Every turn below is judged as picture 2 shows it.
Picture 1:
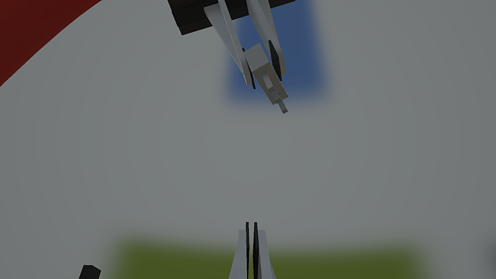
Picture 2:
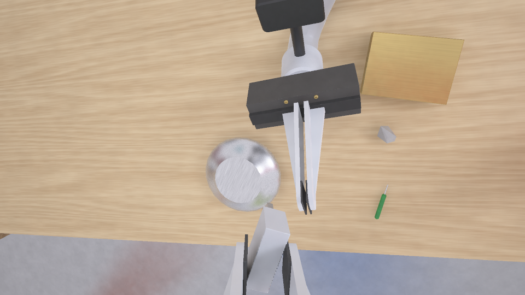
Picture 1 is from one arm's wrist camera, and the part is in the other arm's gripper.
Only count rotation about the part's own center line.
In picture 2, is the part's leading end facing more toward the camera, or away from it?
away

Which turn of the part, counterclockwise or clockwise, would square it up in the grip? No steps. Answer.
counterclockwise
